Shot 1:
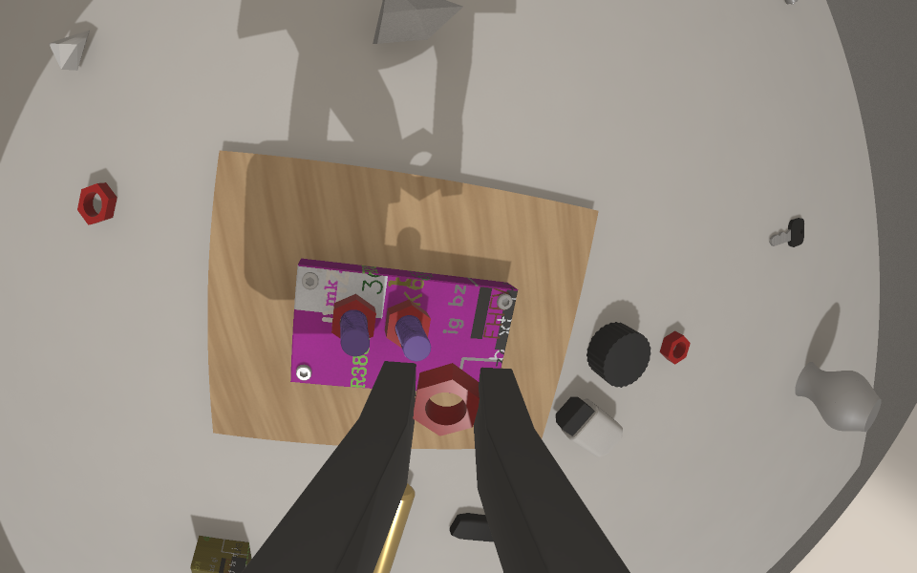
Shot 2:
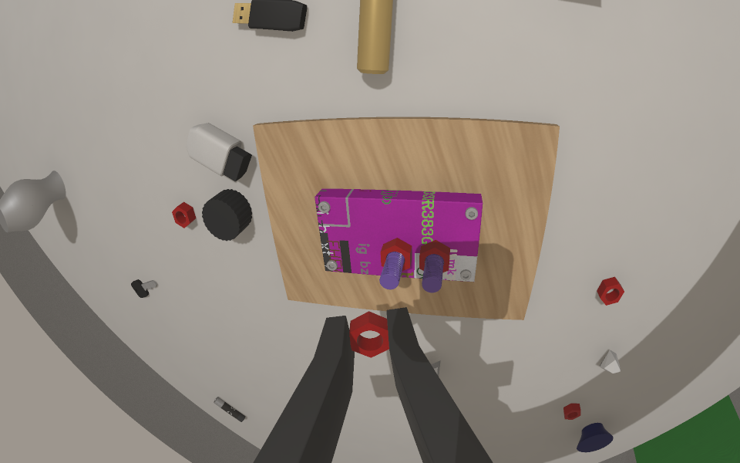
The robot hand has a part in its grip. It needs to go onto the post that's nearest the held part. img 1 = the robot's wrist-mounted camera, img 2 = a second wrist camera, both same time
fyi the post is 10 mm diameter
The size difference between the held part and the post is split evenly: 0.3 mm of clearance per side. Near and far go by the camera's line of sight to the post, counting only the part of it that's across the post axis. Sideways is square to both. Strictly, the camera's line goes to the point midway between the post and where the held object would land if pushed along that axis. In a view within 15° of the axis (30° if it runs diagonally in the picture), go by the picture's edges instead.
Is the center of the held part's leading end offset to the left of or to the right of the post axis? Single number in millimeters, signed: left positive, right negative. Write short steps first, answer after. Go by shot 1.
Leading end at (446, 390), post at (417, 348)
Gap along the axis ≈ 32.1 mm
Pushed straight on, it lands at (425, 346)
Its miss has a component of 8.0 px right
Scale that way ≈ 2.95 px/mm
Offset = 8.0 / 2.95 = 2.7 mm
=> -2.7
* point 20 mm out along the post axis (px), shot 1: (428, 374)
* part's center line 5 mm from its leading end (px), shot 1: (446, 401)
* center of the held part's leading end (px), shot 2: (370, 328)
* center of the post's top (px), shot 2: (388, 282)
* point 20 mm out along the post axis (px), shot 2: (381, 308)
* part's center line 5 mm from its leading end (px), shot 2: (370, 335)
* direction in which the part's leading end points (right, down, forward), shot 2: [0.00, -0.36, 0.93]
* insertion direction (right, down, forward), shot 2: [0.22, -0.48, 0.85]
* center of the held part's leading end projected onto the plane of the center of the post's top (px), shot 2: (384, 283)
